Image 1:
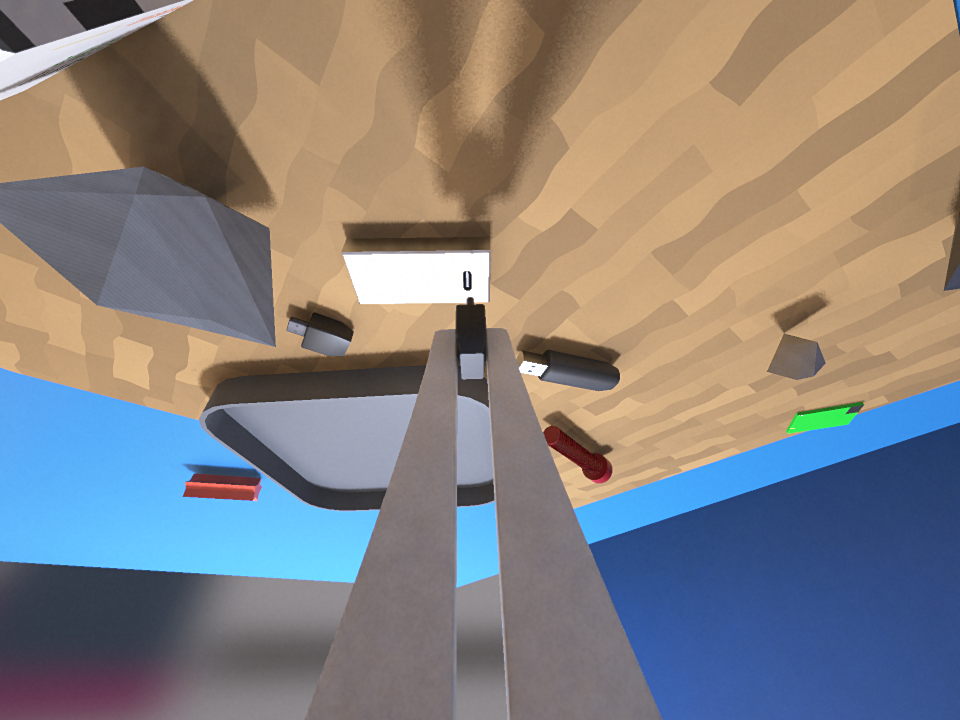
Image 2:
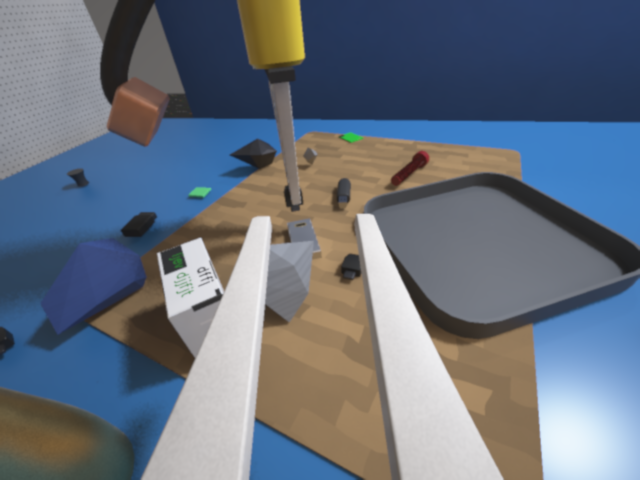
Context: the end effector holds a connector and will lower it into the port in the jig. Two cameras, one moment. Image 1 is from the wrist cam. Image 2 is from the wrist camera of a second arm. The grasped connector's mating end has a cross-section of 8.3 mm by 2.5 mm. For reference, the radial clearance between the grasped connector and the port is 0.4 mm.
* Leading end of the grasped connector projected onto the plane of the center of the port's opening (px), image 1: [470, 275]
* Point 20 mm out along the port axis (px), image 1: [466, 322]

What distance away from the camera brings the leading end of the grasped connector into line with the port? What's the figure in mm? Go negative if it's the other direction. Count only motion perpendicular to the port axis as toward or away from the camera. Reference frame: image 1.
2.4

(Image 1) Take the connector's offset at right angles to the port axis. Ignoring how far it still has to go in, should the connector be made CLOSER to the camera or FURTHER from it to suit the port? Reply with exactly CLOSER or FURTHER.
FURTHER
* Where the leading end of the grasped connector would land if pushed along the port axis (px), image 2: [297, 224]
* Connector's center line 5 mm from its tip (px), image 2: [294, 205]
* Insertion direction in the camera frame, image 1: [-0.01, -0.78, 0.63]
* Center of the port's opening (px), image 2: [300, 224]
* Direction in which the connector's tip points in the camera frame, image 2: [0.08, 0.78, 0.62]

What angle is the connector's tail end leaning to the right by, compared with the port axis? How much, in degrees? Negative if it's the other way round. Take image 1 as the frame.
1
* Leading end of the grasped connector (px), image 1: [470, 306]

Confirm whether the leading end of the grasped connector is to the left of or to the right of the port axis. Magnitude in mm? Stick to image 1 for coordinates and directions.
Right, 1.1 mm

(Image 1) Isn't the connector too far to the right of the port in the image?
Yes
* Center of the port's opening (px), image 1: [467, 280]
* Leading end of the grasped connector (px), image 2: [295, 210]
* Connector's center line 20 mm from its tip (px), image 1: [471, 354]

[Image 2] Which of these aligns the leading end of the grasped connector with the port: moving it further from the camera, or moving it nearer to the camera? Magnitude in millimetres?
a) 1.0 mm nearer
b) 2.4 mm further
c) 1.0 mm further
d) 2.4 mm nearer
a

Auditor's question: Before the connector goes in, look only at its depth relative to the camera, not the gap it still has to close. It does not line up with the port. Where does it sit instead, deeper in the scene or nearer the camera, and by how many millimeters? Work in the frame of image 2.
Deeper in the scene, 1.0 mm
